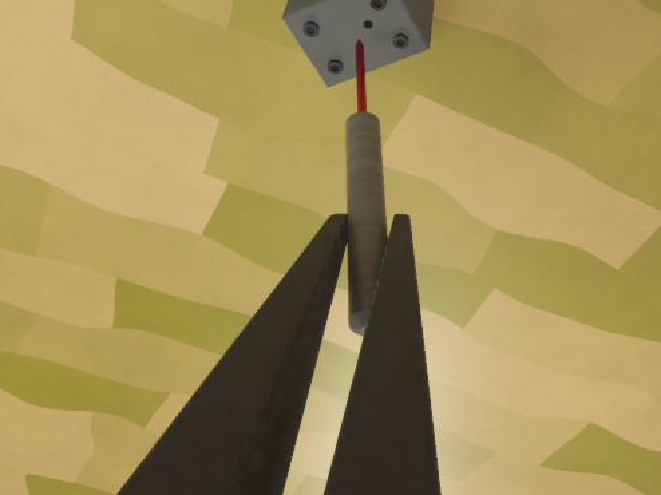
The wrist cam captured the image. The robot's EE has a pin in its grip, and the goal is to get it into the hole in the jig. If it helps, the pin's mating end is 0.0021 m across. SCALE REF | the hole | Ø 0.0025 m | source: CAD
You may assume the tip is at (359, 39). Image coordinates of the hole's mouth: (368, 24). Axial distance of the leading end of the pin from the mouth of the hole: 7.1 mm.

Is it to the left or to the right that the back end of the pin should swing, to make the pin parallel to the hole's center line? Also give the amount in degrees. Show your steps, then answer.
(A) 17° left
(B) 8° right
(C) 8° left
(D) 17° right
Tip at (359, 39)
50 mm back along its center line: (364, 172)
If it were straight, that would be at (330, 169)
The difference has a component of 33.7 px to the right
At about 5.03 px/mm, that's 33.7 / 5.03 = 6.7 mm
Its back end leans asin(6.7 / 50) = 8° that way, so its tip points to the left
Answer: C

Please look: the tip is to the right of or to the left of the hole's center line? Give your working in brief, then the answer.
Tip at (359, 39), hole at (368, 24)
Gap along the axis ≈ 7.1 mm
Pushed straight in, it lands at (362, 24)
Its miss has a component of 5.7 px to the left
Scale that way ≈ 4.02 px/mm
Offset = 5.7 / 4.02 = 1.4 mm
Answer: Left
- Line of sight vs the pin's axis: 32°
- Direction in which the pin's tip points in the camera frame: [-0.13, -0.63, 0.77]
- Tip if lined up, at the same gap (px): (365, 39)
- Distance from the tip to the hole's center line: 1.5 mm
